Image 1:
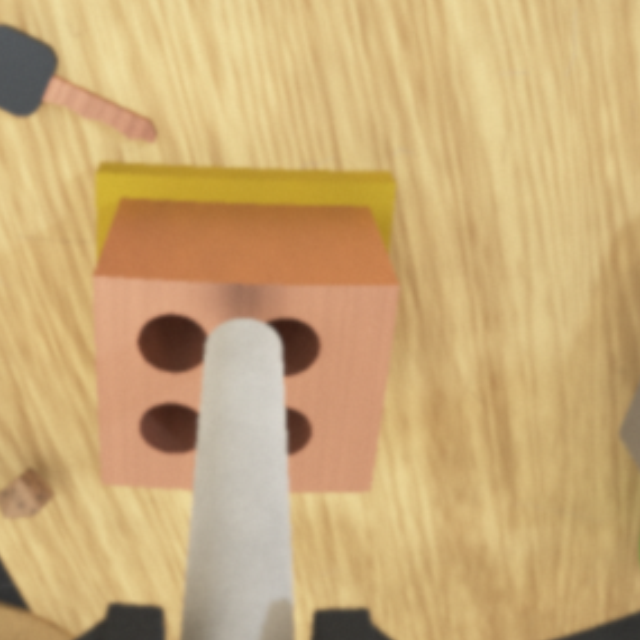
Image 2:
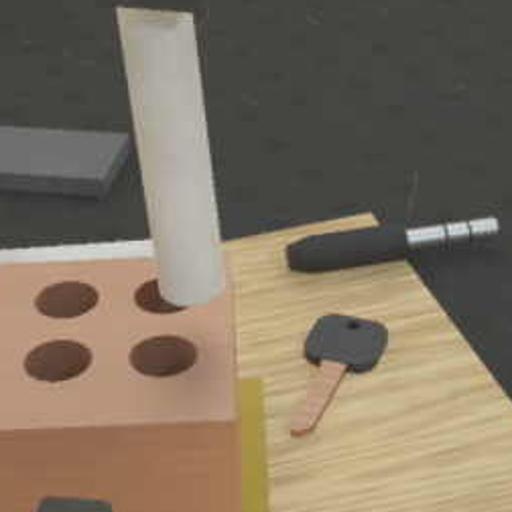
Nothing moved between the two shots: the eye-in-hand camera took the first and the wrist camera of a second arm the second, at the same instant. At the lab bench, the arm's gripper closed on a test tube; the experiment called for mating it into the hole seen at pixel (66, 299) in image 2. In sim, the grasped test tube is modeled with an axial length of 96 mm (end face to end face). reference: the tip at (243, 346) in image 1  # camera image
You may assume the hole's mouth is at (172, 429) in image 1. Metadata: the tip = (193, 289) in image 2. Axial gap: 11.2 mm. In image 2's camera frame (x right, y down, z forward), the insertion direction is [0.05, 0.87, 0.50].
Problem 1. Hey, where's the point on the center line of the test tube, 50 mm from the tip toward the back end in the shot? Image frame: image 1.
(240, 531)
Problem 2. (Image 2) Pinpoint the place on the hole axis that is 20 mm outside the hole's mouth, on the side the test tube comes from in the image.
(57, 228)
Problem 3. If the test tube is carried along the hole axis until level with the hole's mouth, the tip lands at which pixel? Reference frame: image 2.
(196, 330)
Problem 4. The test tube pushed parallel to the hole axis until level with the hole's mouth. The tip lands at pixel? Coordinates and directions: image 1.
(243, 318)
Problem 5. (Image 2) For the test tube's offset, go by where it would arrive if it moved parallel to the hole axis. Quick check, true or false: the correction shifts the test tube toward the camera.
False
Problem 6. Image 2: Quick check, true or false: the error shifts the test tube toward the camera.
True
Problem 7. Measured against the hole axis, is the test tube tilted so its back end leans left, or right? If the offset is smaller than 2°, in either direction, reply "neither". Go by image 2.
left
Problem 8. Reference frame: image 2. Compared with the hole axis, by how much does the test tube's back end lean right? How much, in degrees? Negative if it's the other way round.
-3.0
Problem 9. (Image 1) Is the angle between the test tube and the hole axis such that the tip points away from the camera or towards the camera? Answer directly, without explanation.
towards
